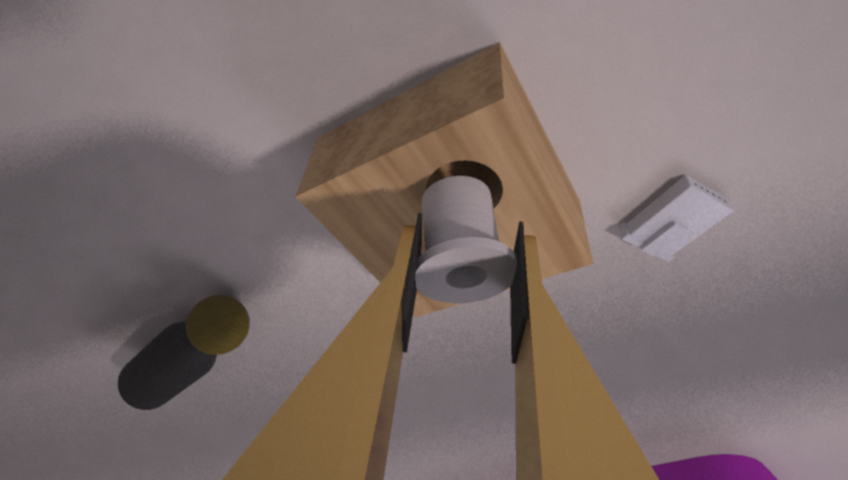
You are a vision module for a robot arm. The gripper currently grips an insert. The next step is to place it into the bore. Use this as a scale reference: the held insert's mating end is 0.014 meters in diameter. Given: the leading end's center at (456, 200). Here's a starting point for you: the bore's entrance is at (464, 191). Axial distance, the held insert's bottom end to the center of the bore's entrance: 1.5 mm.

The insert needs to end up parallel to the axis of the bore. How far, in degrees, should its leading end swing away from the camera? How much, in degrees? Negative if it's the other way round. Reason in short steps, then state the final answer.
Leading end at (456, 200)
10 mm back along its center line: (461, 239)
If it were straight, that would be at (454, 235)
The difference has a component of 5.0 px farther from the camera
At about 3.7 px/mm, that's 5.0 / 3.7 = 1.4 mm
Its rear end leans asin(1.4 / 10) = 8° that way, so its leading end points closer to the camera
=> 8

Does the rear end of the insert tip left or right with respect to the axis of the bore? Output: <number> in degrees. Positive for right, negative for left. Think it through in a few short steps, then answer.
Leading end at (456, 200)
10 mm back along its center line: (461, 239)
If it were straight, that would be at (454, 235)
The difference has a component of 6.7 px right
At about 5.28 px/mm, that's 6.7 / 5.28 = 1.3 mm
Its rear end leans asin(1.3 / 10) = 7° that way, so its leading end points left
=> 7

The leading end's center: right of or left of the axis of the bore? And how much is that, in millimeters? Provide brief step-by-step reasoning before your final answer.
Leading end at (456, 200), bore at (464, 191)
Gap along the axis ≈ 1.5 mm
Pushed straight in, it lands at (456, 195)
Its miss has a component of 7.7 px left
Scale that way ≈ 4.92 px/mm
Offset = 7.7 / 4.92 = 1.6 mm
=> 1.6 mm left

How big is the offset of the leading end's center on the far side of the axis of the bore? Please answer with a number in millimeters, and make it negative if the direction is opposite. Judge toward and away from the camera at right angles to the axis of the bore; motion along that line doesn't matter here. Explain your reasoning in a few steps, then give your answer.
Leading end at (456, 200), bore at (464, 191)
Gap along the axis ≈ 1.5 mm
Pushed straight in, it lands at (456, 195)
Its miss has a component of 4.4 px farther from the camera
Scale that way ≈ 3.75 px/mm
Offset = 4.4 / 3.75 = 1.2 mm
=> 1.2
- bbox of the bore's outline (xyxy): [426, 160, 502, 219]
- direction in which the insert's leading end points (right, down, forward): [-0.06, -0.80, 0.59]
